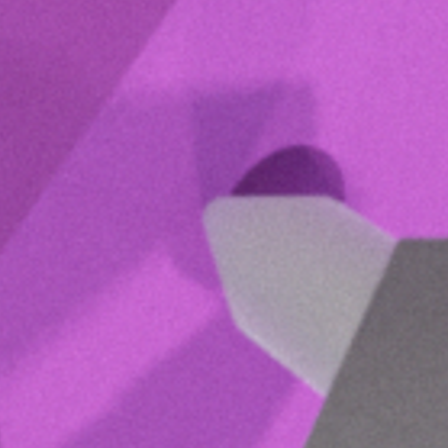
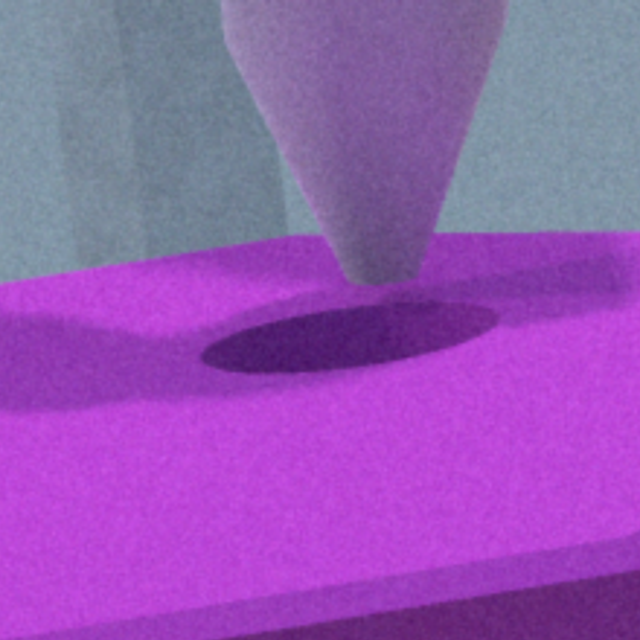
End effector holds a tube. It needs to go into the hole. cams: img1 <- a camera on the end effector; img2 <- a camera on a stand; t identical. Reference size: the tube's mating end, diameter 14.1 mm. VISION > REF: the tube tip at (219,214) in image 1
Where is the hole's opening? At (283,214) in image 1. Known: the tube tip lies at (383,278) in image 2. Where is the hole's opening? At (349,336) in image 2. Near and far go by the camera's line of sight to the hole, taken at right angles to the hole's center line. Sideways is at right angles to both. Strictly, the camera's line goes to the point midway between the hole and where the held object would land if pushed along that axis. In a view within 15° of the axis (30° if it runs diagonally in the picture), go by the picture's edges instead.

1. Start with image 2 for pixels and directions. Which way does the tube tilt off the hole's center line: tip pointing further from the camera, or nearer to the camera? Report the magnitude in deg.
nearer, 1°

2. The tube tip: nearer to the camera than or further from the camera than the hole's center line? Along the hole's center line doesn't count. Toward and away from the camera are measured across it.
further

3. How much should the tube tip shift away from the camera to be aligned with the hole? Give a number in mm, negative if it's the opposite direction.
-8.3

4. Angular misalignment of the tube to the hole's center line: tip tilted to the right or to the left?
left

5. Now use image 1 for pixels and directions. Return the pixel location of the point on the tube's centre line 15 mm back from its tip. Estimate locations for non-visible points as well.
(312,282)

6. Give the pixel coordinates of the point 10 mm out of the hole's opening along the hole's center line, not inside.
(344,260)

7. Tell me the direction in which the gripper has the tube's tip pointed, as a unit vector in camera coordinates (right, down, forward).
[-0.62, -0.43, 0.65]

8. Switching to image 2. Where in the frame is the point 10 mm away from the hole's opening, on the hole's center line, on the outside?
(323,135)

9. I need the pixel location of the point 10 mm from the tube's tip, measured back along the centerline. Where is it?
(369,80)

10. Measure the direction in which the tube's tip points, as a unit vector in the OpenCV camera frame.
[0.10, 0.96, 0.25]

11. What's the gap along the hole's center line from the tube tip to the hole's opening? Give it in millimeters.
1.1 mm

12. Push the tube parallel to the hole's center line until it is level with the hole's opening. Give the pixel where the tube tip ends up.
(385,298)

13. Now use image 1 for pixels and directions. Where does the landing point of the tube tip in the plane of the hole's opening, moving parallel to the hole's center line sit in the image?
(213,209)

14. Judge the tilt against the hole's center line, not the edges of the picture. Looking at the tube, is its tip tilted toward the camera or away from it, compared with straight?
away
